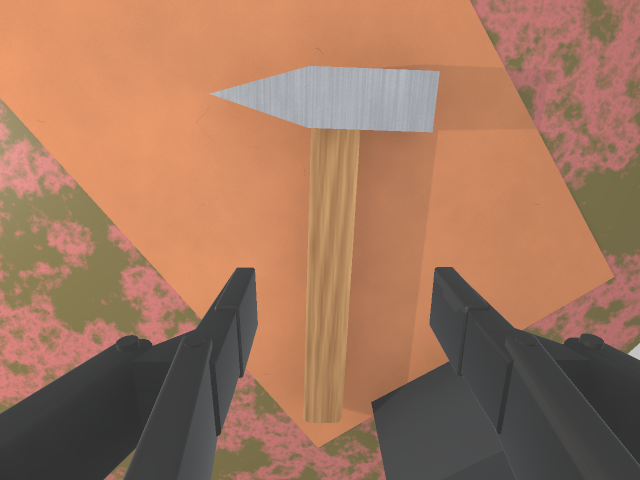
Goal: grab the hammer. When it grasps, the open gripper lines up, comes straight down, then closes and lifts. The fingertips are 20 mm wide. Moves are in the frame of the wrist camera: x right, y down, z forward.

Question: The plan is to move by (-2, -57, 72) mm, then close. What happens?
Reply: It's held firmly, and lifts cleanly.

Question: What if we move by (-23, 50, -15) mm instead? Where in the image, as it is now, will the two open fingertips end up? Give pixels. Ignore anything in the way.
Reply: (176, 460) and (372, 459)

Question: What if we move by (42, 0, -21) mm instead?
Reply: (384, 307) and (589, 306)

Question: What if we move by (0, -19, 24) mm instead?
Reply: (265, 242) and (415, 242)

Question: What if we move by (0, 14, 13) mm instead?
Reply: (262, 328) and (421, 328)
